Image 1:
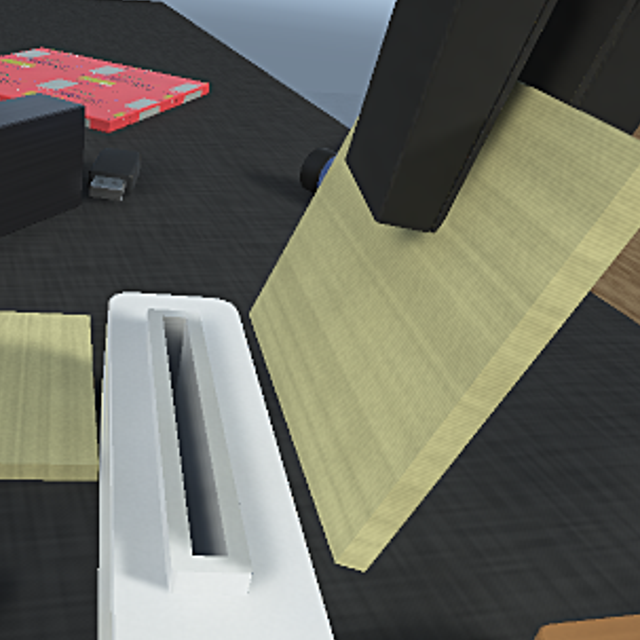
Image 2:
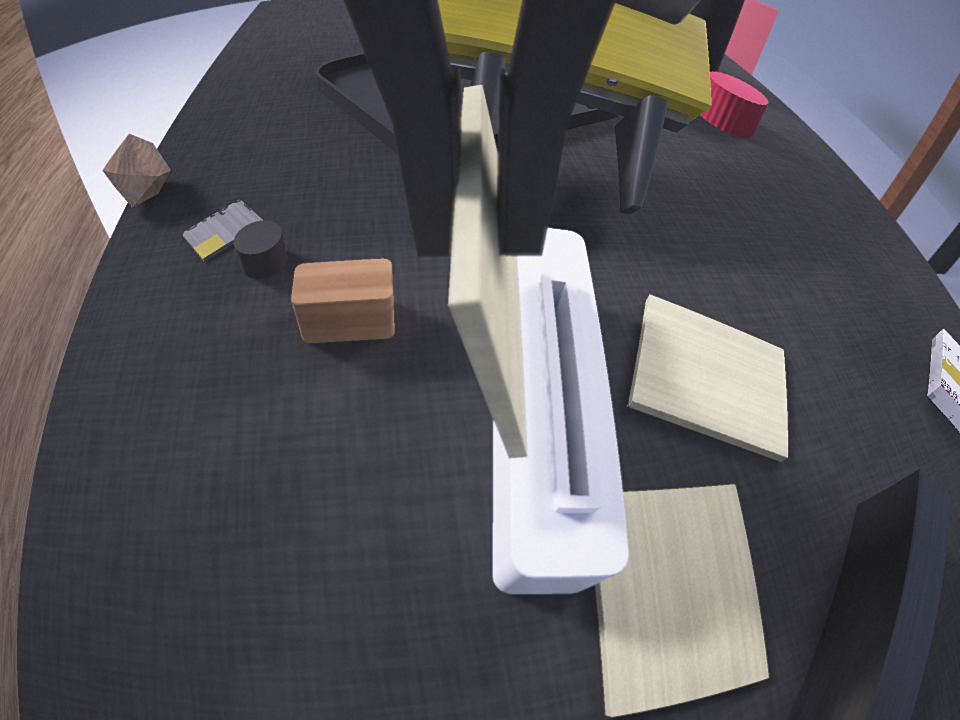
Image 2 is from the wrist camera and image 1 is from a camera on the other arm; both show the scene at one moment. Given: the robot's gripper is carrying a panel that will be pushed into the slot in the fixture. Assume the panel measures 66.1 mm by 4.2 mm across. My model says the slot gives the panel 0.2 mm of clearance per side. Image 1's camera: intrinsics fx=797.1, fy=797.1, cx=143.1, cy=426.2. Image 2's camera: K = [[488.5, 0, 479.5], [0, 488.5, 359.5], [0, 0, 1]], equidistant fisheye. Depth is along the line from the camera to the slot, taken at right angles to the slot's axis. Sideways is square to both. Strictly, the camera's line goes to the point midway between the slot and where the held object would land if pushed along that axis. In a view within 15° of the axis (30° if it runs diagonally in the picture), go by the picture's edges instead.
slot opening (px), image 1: (188, 411)
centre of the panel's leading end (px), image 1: (293, 416)
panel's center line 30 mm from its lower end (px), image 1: (401, 246)
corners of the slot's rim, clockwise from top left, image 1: (162, 316), (186, 317), (228, 557), (192, 555)
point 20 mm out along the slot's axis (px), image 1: (205, 301)
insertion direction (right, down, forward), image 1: [-0.09, 0.81, 0.57]
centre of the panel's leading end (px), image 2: (514, 337)
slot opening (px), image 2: (569, 373)
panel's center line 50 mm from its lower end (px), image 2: (473, 176)
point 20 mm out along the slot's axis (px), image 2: (591, 326)
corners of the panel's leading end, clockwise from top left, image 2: (502, 249), (516, 247), (527, 457), (508, 459)
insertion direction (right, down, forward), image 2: [-0.11, 0.56, 0.82]
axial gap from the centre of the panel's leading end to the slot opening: 5 mm
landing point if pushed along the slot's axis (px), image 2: (510, 348)
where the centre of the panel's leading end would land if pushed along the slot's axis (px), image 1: (287, 440)

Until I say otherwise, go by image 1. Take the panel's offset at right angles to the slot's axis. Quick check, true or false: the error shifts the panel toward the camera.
True

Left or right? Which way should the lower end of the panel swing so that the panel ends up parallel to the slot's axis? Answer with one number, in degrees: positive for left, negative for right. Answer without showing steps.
-17

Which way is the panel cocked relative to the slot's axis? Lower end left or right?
left

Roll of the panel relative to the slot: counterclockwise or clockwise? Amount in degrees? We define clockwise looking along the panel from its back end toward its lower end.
0 degrees

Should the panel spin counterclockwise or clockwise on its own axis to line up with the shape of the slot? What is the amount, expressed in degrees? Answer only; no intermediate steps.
0 degrees

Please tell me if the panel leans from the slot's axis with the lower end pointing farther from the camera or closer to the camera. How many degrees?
closer, 5 degrees

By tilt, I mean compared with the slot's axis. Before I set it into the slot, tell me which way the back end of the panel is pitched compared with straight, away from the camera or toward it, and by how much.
Away from the camera by 5°

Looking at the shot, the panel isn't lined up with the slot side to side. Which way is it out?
Right

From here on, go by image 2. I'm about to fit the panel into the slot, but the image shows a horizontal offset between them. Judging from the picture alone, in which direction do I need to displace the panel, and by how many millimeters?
Right, 17 mm.
